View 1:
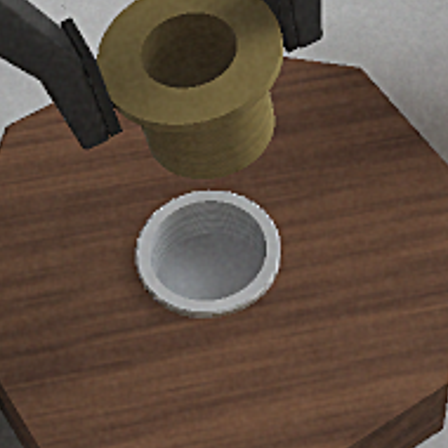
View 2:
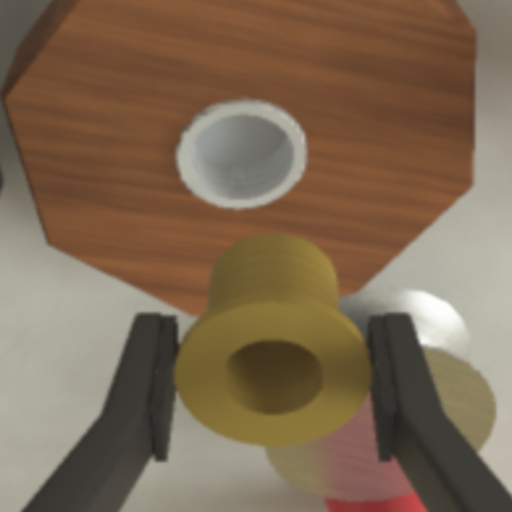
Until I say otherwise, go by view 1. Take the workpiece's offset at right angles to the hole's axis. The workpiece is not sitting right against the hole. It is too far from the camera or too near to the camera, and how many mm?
Too far from the camera, by 1.6 mm.

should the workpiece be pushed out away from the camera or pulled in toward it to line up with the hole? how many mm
pulled in toward the camera, 1.6 mm

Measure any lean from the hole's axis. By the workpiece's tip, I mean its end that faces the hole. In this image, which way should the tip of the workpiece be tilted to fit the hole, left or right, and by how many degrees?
Left, 6 degrees

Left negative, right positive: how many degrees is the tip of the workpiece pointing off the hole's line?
6°

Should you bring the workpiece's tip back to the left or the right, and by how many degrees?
The left, 6°

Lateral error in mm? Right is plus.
3.3 mm

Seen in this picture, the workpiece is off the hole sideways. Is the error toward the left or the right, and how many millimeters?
Toward the right, 3.3 mm
